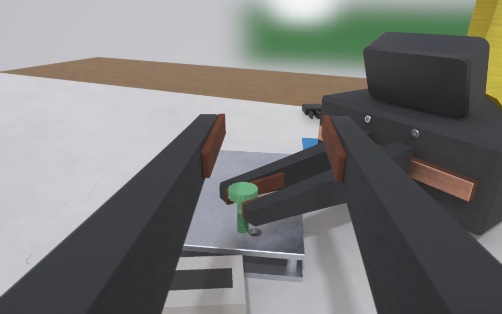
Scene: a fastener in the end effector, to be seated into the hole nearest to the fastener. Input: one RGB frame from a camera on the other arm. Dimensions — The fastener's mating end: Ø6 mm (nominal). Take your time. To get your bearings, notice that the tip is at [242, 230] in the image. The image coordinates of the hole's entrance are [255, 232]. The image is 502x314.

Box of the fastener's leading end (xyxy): [237, 227, 248, 234]
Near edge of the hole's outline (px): [255, 236]
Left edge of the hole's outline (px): [248, 232]
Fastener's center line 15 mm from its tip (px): [243, 204]
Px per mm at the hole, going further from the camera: 1.1
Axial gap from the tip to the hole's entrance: 3.4 mm
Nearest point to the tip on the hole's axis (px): [255, 226]
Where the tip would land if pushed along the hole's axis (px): [242, 236]
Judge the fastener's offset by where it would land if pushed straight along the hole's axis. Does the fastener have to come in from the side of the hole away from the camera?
No
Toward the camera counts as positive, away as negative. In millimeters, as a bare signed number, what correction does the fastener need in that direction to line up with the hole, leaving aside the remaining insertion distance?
-3.7
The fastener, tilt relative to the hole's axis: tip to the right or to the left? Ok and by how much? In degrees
0.2° right
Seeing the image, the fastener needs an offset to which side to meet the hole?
The right
